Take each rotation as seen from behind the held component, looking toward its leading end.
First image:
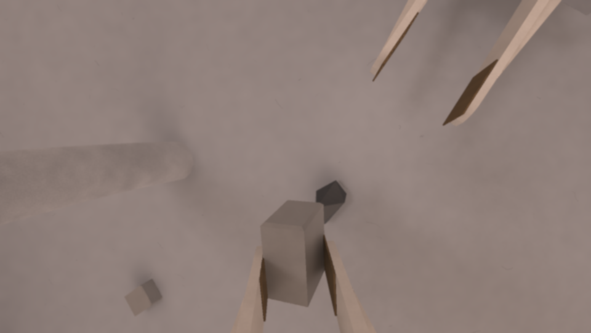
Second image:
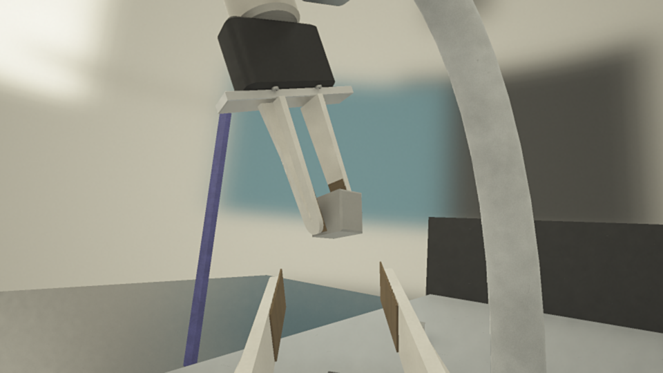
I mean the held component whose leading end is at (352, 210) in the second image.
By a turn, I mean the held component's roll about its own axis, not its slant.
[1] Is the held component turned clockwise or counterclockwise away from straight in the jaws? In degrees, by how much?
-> counterclockwise, 22.5°
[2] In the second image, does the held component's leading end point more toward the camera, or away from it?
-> toward
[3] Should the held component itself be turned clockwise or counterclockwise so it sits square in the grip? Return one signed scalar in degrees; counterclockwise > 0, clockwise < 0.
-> -22.5
